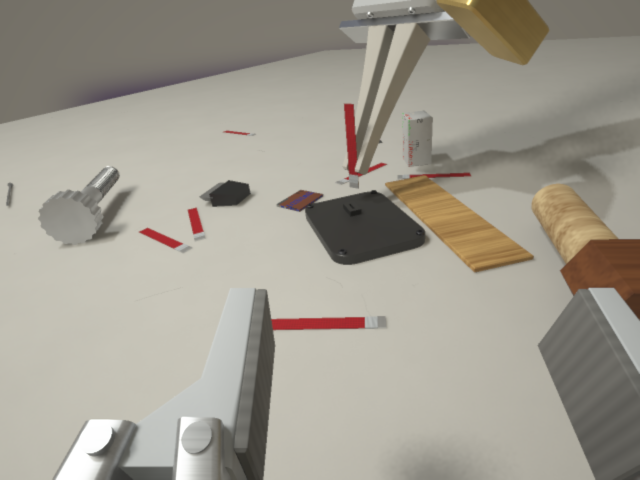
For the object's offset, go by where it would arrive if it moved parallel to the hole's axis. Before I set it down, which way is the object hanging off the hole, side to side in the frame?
Right
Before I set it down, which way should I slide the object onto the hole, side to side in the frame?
Left
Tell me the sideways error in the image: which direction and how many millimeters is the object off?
Right, 3 mm
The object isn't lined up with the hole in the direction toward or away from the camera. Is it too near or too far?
Too far
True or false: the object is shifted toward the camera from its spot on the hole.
False
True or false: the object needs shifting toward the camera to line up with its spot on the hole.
True
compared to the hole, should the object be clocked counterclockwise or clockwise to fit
clockwise
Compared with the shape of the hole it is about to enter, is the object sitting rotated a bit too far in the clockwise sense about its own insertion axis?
No
